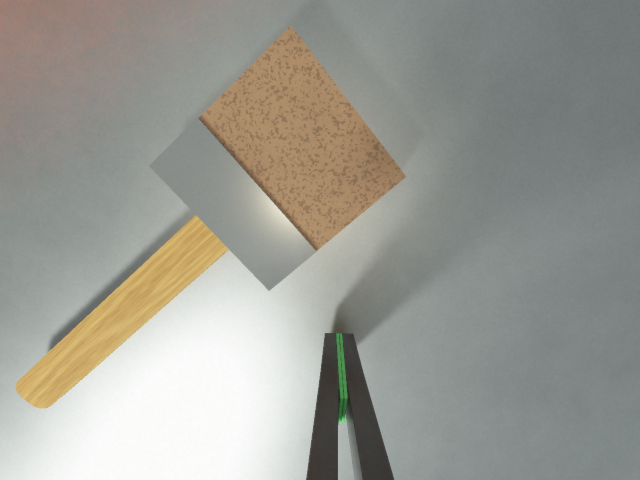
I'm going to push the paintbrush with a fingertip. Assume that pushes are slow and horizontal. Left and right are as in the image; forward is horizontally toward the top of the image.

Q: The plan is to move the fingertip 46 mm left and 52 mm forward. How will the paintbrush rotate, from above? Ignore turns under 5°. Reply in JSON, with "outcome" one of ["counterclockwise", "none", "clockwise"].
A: {"outcome": "none"}

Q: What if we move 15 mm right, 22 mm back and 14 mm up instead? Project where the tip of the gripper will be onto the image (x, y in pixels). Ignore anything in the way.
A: (373, 409)

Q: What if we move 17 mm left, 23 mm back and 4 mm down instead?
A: (302, 381)
